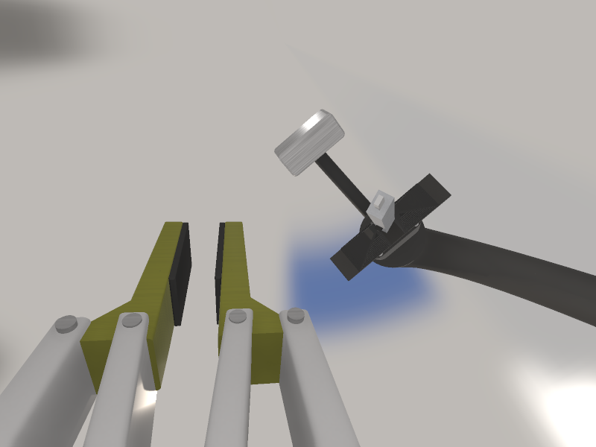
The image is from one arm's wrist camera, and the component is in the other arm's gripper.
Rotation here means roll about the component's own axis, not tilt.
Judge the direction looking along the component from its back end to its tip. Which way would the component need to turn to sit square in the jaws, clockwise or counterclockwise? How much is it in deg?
20 degrees counterclockwise
